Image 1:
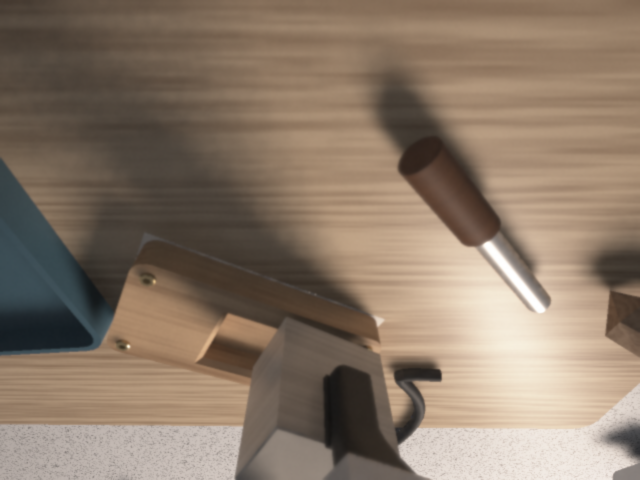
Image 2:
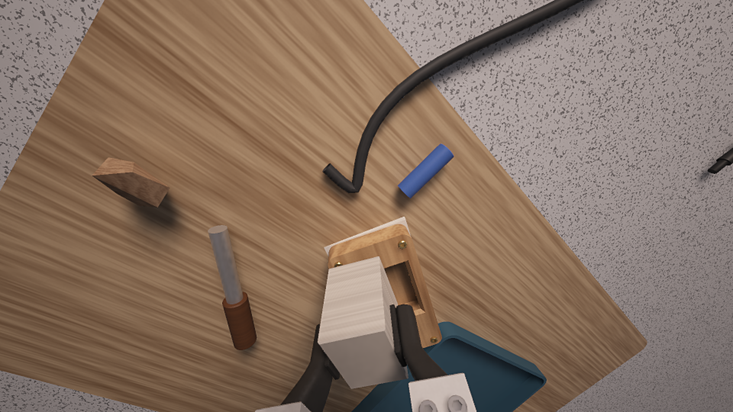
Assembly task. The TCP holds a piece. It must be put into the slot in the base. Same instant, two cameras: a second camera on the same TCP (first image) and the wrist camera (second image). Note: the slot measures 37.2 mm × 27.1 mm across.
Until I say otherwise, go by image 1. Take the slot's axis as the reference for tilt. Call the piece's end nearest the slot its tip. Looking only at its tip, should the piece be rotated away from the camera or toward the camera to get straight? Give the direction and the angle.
Toward the camera, 7°

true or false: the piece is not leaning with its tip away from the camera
false

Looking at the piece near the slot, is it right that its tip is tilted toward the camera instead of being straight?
No

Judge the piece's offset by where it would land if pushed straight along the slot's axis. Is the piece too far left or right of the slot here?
right

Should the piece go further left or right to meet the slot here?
left

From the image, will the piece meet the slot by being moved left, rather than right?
Yes

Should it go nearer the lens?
No

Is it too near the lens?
Yes
